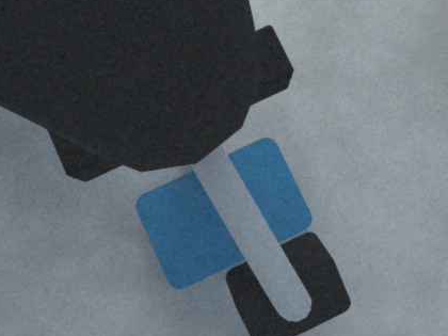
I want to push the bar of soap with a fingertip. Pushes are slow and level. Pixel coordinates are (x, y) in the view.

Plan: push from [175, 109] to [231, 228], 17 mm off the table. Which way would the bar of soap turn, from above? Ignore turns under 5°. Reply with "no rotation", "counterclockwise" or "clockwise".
no rotation
